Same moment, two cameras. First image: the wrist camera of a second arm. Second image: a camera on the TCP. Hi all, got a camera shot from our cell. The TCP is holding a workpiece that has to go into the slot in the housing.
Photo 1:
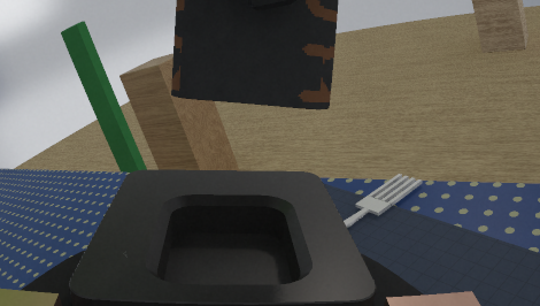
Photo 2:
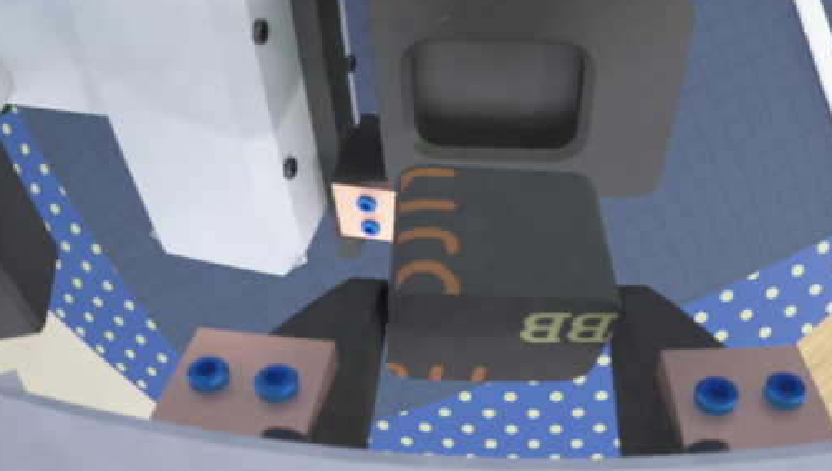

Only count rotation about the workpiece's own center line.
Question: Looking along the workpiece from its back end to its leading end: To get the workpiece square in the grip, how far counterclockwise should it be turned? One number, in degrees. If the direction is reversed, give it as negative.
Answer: 7
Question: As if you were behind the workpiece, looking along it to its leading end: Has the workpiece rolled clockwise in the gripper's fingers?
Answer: yes
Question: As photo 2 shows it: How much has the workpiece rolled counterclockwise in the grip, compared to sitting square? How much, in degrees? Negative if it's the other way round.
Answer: -7
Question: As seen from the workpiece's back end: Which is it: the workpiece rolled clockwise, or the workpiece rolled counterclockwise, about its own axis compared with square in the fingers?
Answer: clockwise
